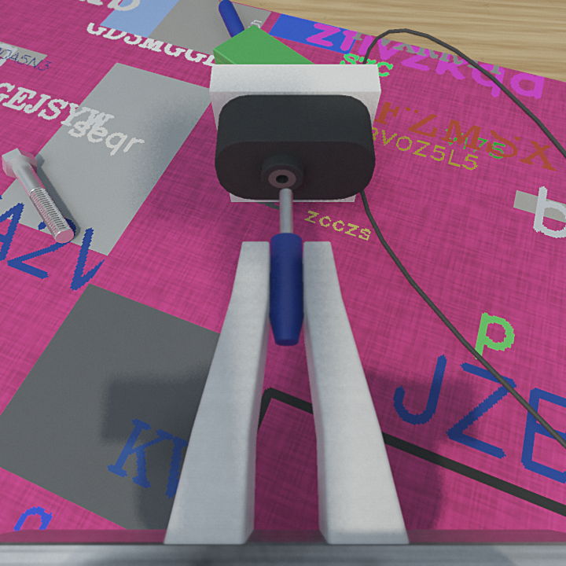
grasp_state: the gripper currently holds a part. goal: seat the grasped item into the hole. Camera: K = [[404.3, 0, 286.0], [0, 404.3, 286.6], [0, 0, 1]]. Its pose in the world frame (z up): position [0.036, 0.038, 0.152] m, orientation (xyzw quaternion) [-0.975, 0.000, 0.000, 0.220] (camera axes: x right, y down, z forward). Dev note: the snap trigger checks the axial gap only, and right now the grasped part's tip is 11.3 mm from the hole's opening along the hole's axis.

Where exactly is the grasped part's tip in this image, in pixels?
(286,191)

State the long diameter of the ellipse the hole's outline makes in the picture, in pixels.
13 px

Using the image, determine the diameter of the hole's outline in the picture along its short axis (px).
9 px

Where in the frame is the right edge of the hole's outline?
(288,179)

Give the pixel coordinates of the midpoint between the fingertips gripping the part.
(286,260)

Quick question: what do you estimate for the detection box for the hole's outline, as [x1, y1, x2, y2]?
[275, 174, 288, 183]

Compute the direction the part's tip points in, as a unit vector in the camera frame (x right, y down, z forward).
[0.00, -0.90, 0.43]

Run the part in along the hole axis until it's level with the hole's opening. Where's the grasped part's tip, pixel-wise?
(286,162)

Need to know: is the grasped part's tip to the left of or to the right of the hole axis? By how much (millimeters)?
Right, 1.3 mm

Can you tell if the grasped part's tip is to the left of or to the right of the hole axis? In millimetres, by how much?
Right, 1.3 mm

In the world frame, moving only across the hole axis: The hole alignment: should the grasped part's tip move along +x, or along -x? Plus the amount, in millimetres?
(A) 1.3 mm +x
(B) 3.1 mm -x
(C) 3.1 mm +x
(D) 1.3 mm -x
D

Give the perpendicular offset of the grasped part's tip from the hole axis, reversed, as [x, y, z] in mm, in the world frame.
[-1.3, 0.0, -7.7]

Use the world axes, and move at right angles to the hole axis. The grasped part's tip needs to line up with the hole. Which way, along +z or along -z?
-z

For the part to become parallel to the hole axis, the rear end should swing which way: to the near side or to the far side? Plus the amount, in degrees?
0°

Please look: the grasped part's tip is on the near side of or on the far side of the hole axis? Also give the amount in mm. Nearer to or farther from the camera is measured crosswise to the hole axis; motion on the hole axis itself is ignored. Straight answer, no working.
Near side, 7.7 mm

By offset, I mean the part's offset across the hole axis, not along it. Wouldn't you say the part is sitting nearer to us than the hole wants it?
Yes

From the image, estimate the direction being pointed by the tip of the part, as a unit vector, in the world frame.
[0.00, 1.00, 0.00]
